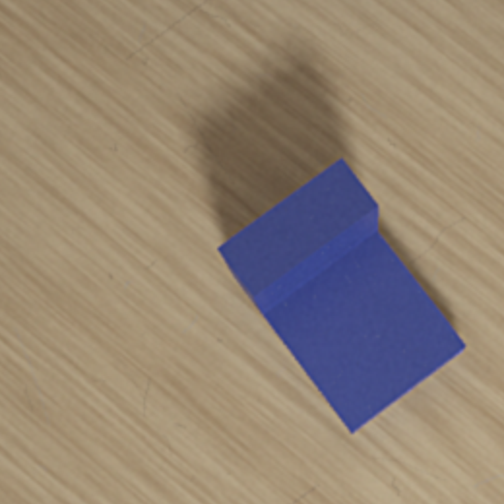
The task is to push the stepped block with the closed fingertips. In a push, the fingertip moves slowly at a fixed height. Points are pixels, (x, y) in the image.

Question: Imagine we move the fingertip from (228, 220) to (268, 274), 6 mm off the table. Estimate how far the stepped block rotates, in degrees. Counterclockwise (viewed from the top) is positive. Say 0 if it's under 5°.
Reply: 14
